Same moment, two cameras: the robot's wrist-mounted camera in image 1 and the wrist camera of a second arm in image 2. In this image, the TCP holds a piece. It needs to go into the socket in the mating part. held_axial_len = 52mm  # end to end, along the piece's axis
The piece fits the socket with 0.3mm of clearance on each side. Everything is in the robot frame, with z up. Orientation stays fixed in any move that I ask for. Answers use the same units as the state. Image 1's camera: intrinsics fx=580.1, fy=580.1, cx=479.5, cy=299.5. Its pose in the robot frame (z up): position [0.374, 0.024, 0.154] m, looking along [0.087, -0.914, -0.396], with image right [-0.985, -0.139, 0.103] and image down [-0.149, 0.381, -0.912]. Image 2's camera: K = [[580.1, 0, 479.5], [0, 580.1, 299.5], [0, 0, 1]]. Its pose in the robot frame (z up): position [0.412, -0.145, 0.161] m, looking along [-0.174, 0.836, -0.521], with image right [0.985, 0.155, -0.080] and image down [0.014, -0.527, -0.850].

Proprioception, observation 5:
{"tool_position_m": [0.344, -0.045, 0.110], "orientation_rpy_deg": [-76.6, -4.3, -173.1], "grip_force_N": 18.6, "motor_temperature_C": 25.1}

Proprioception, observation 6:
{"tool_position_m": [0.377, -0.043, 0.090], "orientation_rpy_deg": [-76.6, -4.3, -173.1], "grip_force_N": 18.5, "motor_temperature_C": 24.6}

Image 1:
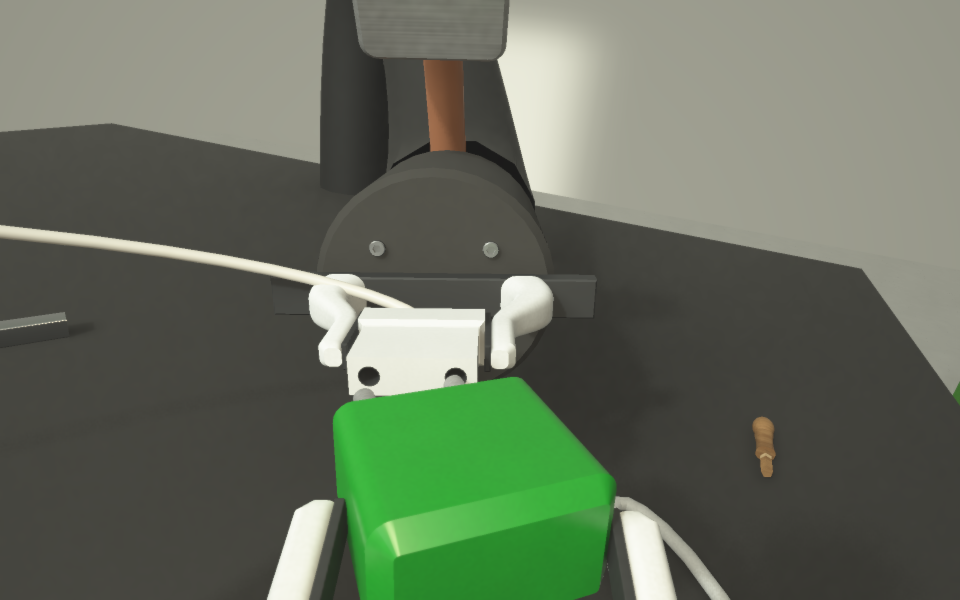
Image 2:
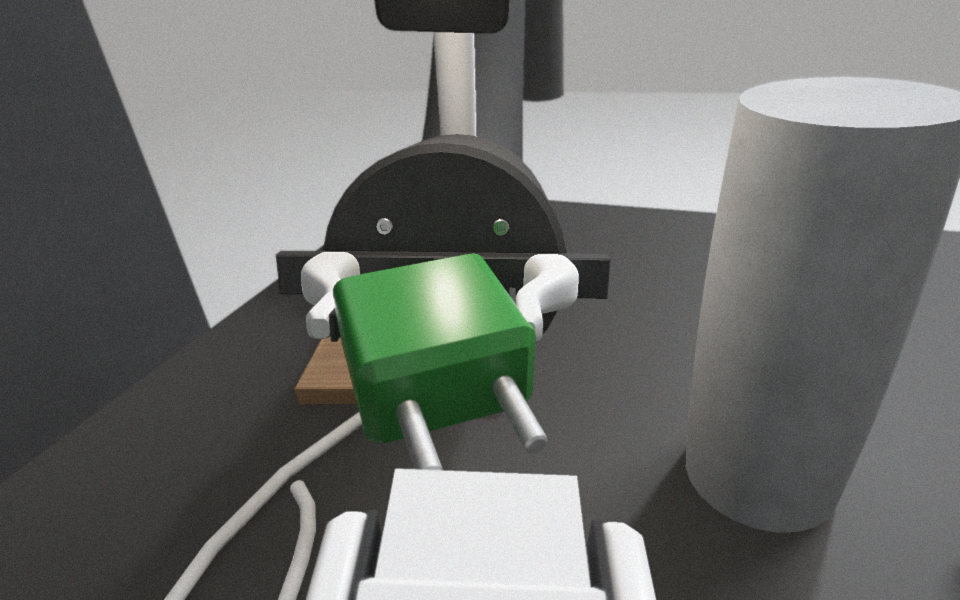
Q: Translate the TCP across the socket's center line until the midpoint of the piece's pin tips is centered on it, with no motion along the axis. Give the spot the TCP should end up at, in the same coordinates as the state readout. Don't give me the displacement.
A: [0.377, -0.043, 0.090]
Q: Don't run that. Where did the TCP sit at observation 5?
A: [0.344, -0.045, 0.110]
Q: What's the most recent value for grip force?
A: 18.5 N
